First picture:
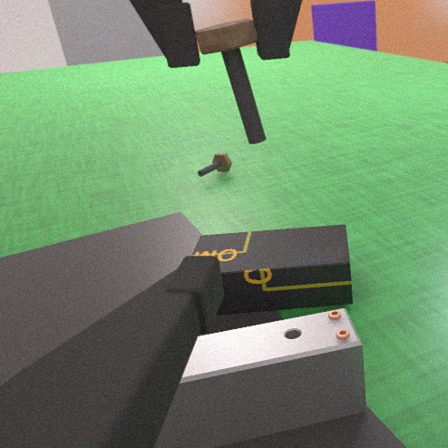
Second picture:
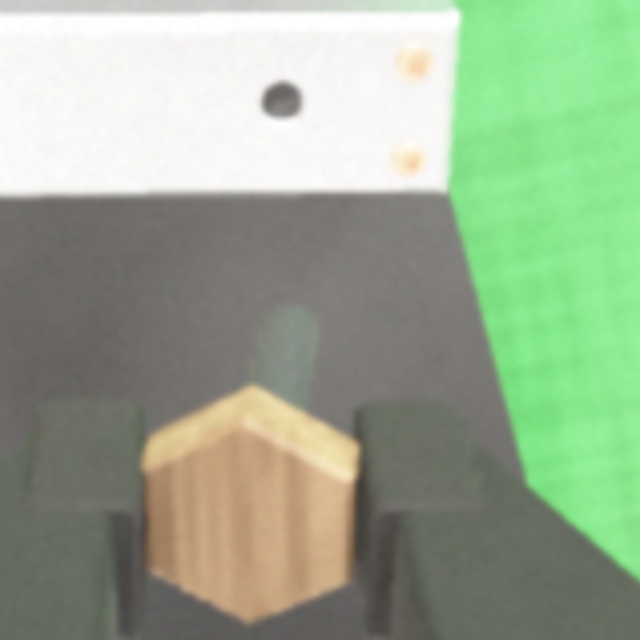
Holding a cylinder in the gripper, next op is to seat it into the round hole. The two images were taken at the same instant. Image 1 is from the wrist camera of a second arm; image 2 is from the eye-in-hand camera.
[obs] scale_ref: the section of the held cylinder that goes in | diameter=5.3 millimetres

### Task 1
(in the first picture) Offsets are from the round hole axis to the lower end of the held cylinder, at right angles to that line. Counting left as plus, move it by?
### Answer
-2.6 mm
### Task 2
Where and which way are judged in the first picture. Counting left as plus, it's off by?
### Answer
2.6 mm
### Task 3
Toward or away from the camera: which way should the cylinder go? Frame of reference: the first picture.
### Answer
Toward the camera
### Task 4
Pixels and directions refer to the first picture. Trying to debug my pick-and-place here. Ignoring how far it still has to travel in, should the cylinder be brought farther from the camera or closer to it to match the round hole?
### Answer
Closer
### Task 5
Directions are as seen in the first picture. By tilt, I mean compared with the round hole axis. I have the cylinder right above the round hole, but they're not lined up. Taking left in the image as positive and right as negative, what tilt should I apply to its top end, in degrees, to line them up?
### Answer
-8°
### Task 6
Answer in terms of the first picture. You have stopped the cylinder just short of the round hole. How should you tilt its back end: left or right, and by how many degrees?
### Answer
Right, 8°
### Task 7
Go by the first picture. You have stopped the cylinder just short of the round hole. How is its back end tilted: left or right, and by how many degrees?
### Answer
Left, 8°
